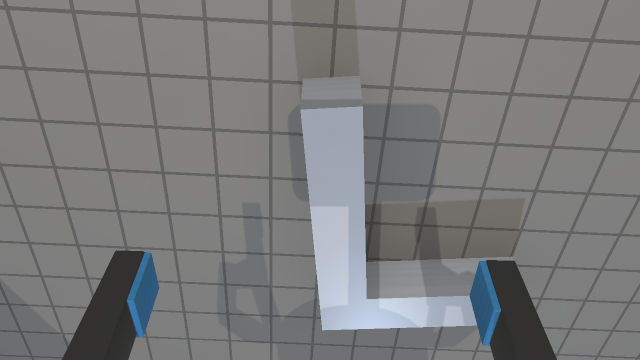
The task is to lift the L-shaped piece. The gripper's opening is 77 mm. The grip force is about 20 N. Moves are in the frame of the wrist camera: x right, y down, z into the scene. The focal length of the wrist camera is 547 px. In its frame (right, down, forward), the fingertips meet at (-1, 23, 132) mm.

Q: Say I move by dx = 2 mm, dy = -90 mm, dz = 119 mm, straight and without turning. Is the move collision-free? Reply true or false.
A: false

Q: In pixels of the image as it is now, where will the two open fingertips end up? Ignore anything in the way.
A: (237, 30) and (405, 34)
